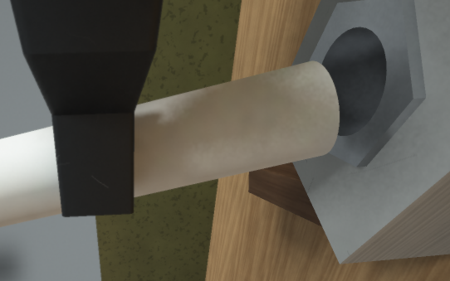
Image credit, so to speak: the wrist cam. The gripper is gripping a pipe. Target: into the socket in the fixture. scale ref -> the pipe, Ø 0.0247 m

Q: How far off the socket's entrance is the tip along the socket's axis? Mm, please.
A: 10 mm

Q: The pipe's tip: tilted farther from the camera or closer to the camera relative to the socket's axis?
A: closer

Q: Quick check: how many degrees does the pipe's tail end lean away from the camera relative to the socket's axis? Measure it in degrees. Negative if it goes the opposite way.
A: 6

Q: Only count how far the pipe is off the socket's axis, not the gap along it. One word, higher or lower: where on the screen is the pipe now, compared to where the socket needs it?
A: lower

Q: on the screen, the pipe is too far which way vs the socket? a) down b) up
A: a

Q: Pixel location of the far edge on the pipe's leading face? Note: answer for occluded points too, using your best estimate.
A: [294, 109]

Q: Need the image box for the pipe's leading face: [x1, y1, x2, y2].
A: [294, 60, 339, 155]

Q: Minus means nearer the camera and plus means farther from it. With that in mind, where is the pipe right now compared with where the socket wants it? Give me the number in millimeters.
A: -2 mm

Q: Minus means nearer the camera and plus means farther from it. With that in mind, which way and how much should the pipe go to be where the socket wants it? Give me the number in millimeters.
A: +2 mm

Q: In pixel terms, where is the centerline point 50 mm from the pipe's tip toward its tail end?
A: [131, 153]

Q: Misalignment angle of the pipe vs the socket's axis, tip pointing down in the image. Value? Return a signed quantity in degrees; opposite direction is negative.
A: -9

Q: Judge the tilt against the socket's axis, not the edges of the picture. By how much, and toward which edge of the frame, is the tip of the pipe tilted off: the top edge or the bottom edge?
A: 9° toward the top edge

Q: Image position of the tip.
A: [314, 109]

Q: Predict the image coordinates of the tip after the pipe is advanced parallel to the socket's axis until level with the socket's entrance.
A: [349, 107]

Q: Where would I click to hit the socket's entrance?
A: [346, 84]

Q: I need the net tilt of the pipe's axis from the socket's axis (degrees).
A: 11°
